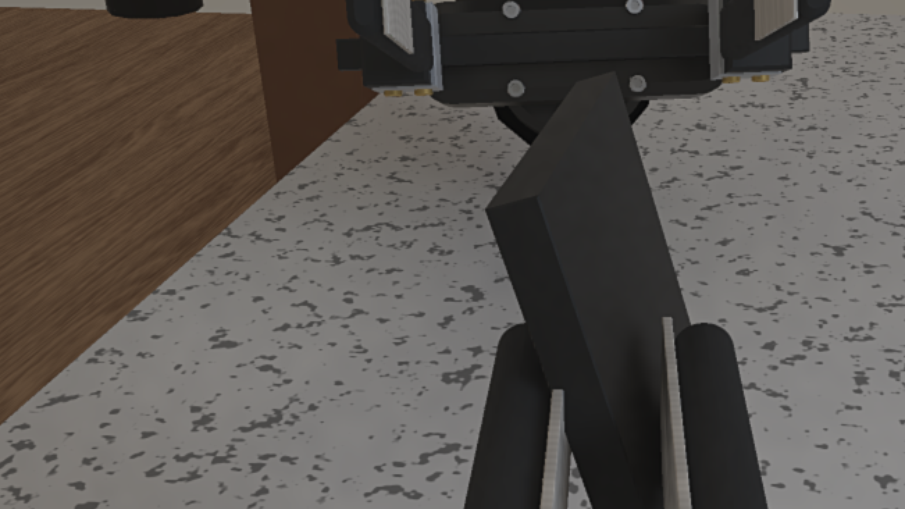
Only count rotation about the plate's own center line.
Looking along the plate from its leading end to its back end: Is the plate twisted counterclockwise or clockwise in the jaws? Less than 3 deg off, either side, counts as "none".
Clockwise

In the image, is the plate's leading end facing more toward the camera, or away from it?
Away
